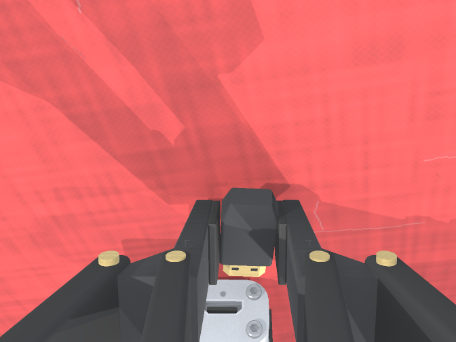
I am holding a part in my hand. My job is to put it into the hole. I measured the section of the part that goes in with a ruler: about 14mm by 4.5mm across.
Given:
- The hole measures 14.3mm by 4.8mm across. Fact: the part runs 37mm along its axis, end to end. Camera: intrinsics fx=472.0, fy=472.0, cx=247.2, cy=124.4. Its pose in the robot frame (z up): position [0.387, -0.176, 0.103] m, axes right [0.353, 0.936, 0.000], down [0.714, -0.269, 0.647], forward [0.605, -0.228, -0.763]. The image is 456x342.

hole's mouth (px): (222, 307)
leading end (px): (244, 270)
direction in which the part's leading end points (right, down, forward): [-0.06, 0.77, 0.63]
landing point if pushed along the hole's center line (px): (243, 307)
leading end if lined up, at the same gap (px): (221, 270)
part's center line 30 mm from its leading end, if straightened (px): (245, 213)
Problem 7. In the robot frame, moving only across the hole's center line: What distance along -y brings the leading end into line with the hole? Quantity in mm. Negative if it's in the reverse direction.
7.0
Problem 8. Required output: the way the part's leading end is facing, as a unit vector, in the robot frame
[0.91, -0.41, 0.02]
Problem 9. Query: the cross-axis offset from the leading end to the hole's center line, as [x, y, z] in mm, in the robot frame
[-2.8, -7.0, 0.1]
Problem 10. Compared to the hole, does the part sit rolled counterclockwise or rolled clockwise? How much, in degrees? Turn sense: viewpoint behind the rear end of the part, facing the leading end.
0°
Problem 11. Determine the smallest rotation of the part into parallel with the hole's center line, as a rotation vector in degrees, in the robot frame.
[0, 1, 2]
